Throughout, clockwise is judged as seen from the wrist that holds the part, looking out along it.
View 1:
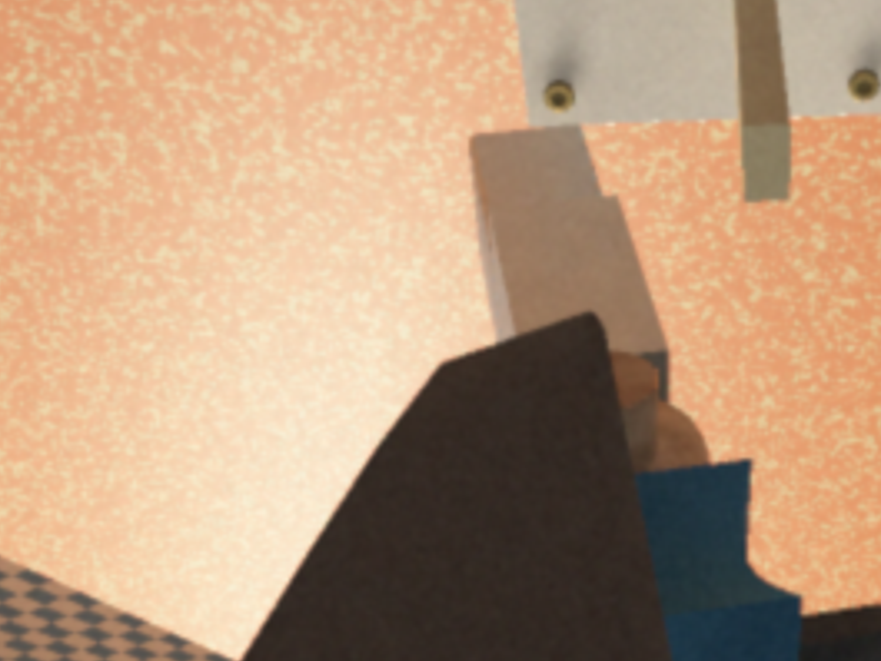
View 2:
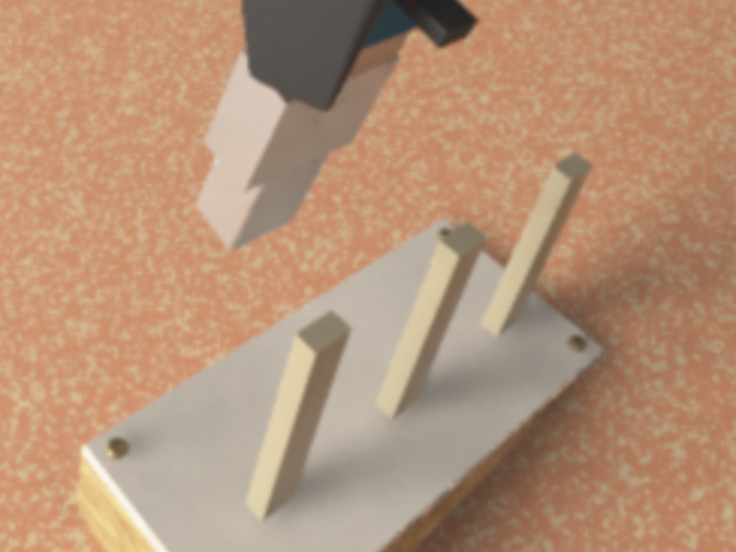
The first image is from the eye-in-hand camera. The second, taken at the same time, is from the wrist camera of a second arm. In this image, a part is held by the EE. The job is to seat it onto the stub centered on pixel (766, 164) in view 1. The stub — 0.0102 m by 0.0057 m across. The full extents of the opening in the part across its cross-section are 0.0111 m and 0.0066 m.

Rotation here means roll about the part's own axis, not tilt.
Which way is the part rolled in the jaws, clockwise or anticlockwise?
Clockwise
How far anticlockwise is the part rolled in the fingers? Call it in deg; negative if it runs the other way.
-22
